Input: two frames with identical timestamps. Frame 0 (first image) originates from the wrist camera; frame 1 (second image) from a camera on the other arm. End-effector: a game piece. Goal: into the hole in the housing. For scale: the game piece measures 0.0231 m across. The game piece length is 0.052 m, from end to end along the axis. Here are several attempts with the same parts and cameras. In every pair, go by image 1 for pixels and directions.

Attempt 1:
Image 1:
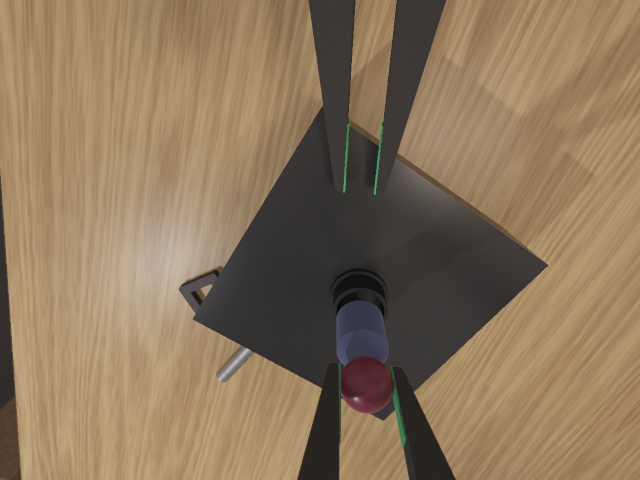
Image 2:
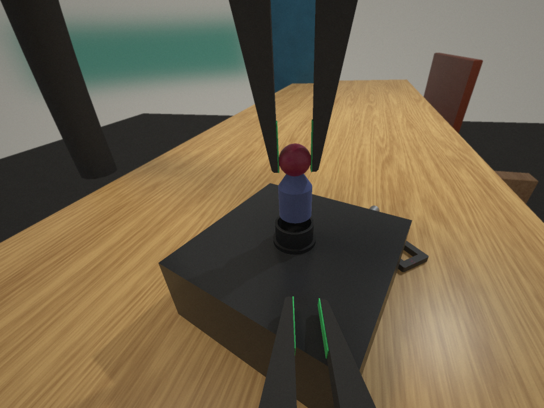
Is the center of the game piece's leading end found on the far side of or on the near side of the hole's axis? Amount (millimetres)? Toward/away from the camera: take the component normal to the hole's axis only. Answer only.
0.3 mm to the near side
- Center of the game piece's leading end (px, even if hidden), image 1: [359, 319]

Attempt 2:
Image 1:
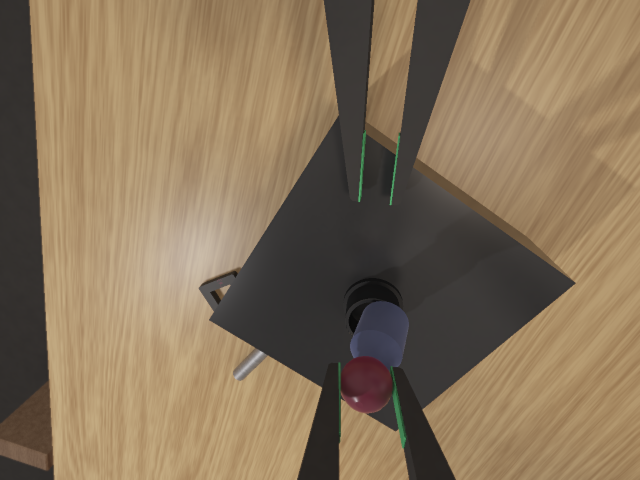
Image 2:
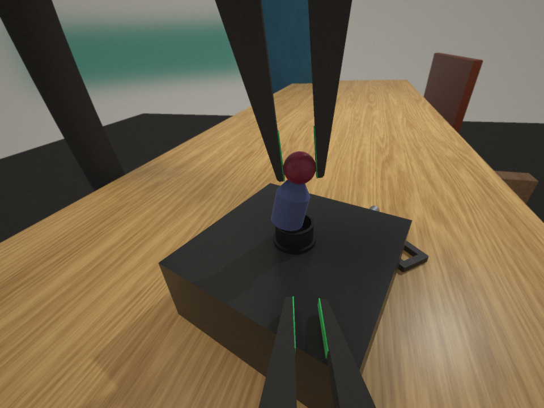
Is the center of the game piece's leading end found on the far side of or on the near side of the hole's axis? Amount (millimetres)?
4.0 mm to the near side
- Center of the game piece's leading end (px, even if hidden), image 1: [385, 320]

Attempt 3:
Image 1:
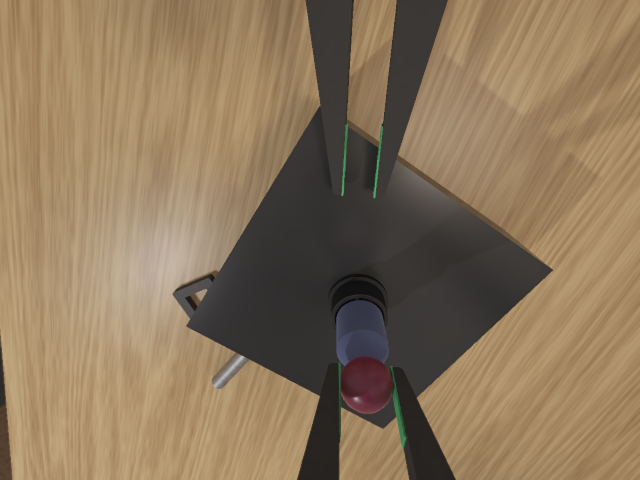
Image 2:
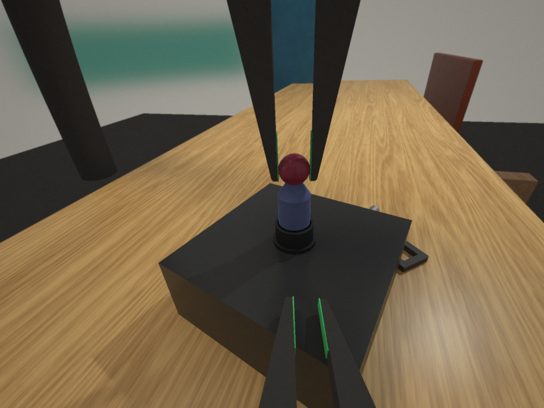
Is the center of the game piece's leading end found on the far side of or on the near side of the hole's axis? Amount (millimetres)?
0.0 mm
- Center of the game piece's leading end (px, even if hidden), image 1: [359, 319]

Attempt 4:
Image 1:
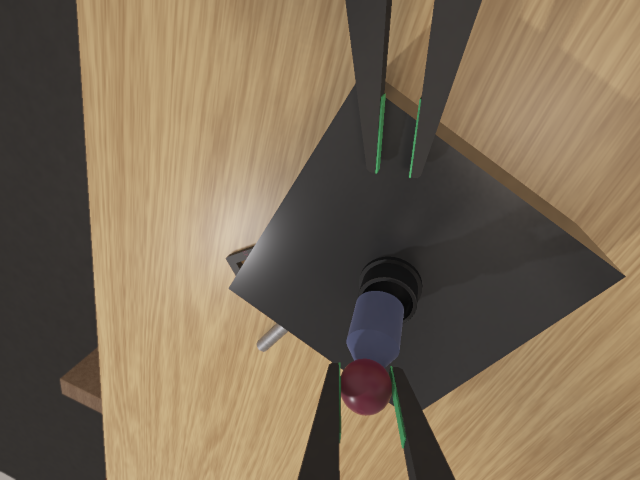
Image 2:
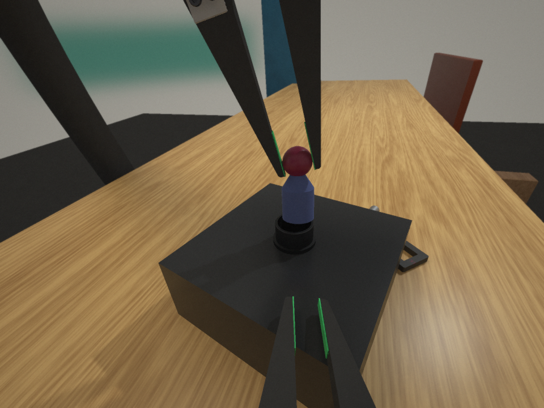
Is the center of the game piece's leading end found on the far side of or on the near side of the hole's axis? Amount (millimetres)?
1.7 mm to the far side
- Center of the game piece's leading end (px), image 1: [379, 307]
